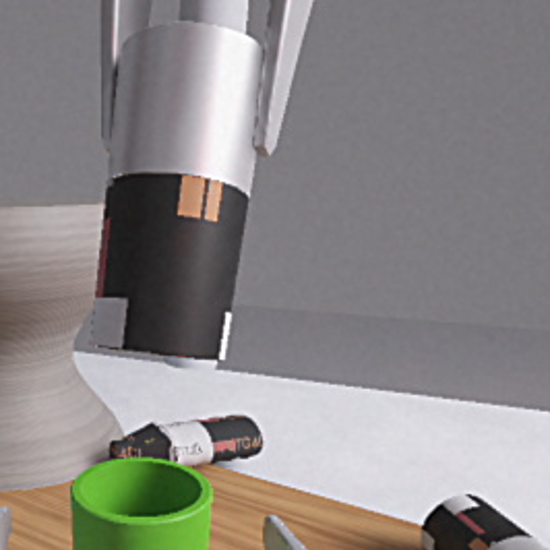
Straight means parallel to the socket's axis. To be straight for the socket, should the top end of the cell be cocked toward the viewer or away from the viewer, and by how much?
Toward the viewer, 14°
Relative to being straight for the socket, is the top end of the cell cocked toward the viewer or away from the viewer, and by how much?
Away from the viewer, 14°
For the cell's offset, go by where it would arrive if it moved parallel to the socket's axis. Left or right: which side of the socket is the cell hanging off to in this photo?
right
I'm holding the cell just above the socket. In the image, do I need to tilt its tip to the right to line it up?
Yes
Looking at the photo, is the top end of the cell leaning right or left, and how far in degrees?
Right, 6°
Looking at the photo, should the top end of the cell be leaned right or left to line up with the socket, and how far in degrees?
Left, 6°
